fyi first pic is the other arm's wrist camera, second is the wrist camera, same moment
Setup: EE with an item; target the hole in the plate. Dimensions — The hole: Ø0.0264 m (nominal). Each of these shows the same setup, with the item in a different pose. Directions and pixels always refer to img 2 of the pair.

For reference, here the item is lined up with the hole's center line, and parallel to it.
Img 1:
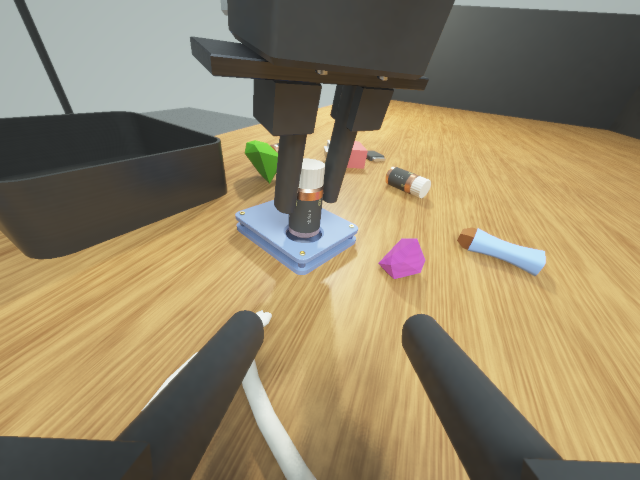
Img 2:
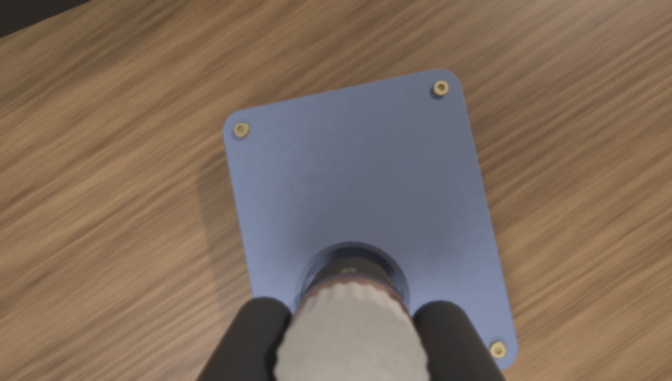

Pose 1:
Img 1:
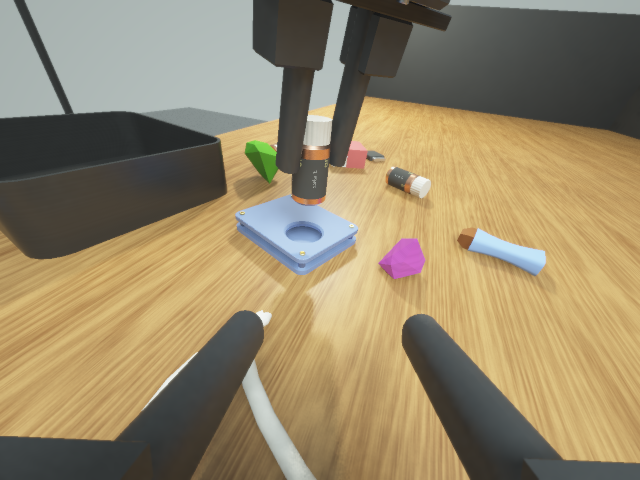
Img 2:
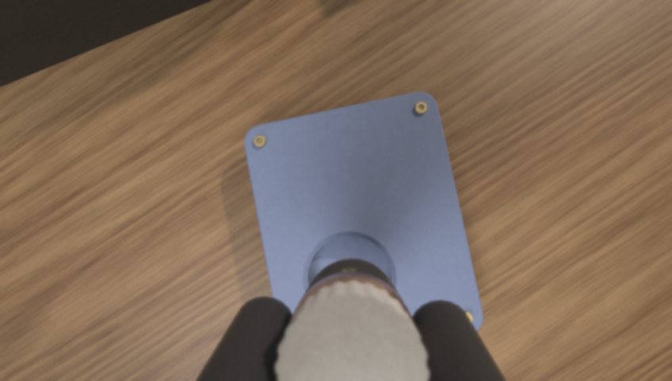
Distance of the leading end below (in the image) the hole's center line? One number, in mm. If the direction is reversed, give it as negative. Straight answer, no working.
+1.9
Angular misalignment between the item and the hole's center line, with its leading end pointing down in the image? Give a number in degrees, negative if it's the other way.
+1
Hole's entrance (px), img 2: x=349, y=278

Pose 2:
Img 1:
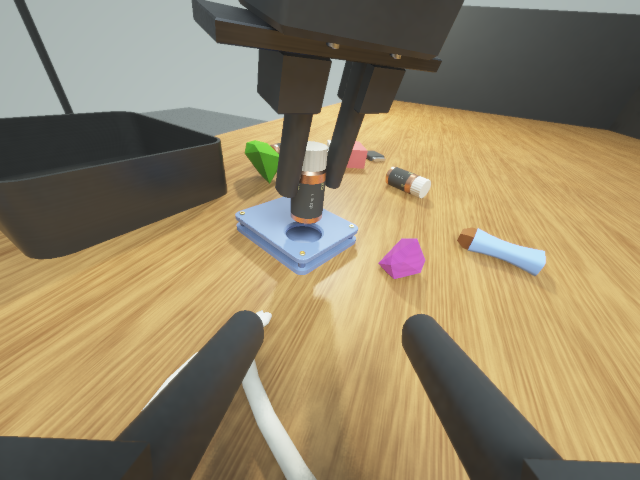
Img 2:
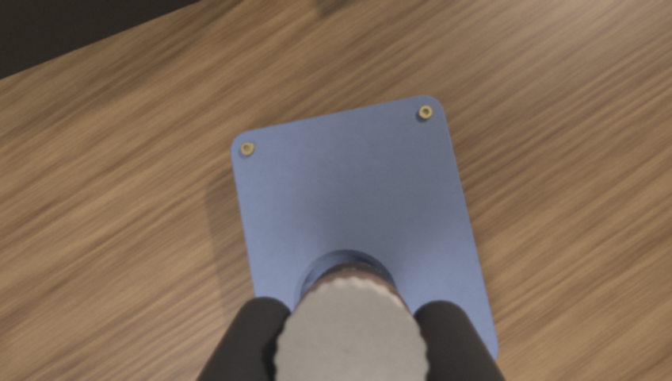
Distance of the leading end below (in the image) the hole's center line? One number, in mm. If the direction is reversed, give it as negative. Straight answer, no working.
-0.8
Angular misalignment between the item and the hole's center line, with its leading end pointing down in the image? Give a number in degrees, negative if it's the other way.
0
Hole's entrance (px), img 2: x=346, y=302
